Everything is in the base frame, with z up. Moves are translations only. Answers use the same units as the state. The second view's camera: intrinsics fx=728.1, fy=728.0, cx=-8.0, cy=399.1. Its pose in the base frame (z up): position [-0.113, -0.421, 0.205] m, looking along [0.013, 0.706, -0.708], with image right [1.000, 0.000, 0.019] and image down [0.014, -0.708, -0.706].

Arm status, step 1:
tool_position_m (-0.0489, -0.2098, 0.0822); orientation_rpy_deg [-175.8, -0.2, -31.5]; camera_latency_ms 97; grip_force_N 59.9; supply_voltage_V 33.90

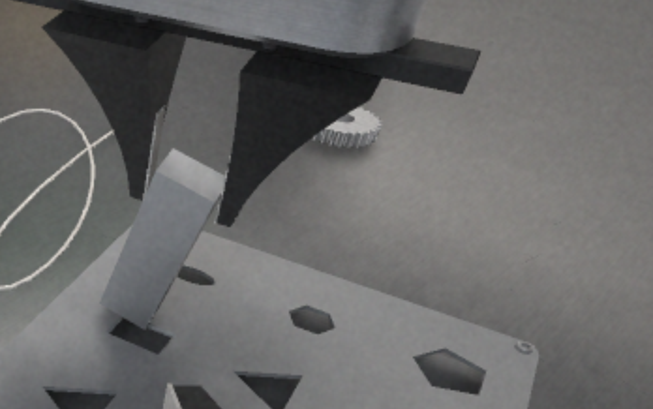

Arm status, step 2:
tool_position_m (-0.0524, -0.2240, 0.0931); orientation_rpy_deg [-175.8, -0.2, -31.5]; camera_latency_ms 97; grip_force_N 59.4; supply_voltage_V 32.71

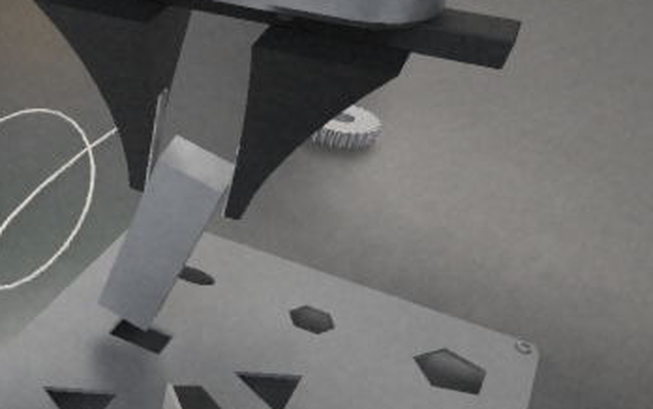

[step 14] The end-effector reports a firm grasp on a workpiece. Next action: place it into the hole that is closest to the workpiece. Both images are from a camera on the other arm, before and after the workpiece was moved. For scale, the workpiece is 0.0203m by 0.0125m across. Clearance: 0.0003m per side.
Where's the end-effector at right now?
(-0.0524, -0.2240, 0.0931)
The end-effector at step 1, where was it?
(-0.0489, -0.2098, 0.0822)
